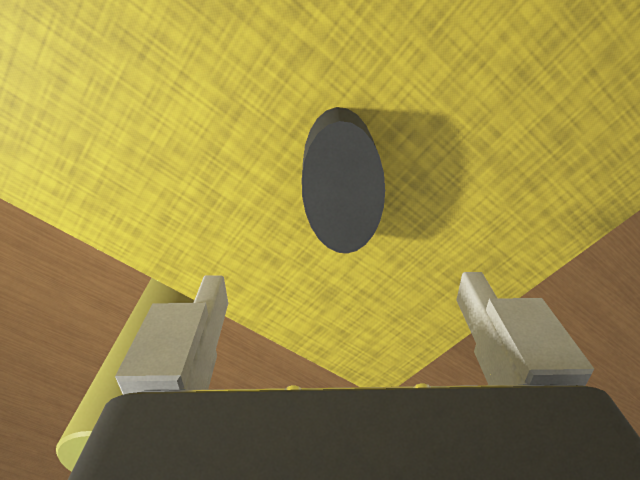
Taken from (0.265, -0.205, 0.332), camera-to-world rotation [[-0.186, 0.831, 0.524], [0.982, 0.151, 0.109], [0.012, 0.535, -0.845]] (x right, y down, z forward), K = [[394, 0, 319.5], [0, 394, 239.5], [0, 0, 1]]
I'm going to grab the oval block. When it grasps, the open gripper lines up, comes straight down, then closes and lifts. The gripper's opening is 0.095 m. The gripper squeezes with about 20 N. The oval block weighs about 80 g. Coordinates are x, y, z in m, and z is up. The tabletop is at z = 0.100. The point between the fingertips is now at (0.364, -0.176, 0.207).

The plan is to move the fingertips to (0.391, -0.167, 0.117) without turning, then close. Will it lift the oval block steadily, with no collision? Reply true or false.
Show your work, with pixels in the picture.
Open fingertips: (264, 233) and (412, 231)
Their height above the table: 0.017 m
Way in: clear.
The fingers overlap it by 0.012 m from their tips.
Width at the pads: 0.036 m
Once gripped, the pads press on it about 25° from head-on.
Weight: about 80 g
Center of mass: (342, 183), 0.033 m horizontally from the middle of where it's gripped
The pads can hold that.
Answer: true
